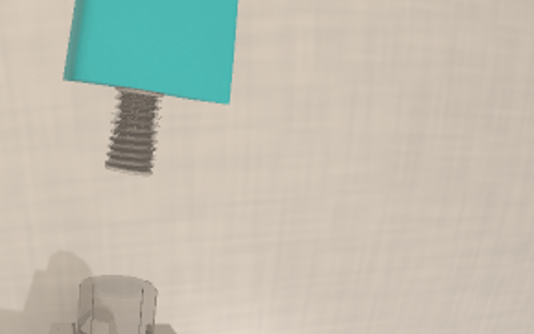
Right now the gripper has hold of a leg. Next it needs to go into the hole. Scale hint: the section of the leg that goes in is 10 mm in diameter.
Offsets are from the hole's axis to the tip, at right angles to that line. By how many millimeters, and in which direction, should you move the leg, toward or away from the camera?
4.5 mm away from the camera

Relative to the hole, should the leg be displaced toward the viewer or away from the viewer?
Away from the viewer

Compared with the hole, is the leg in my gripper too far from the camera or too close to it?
It's too close to the camera.

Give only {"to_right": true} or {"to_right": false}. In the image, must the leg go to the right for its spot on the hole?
{"to_right": false}

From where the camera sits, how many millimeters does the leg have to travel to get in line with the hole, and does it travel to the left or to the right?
0.9 mm, to the left

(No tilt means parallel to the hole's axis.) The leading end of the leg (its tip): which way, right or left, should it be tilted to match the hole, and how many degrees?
Right, 6°

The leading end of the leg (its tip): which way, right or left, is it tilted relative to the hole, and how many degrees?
Left, 6°
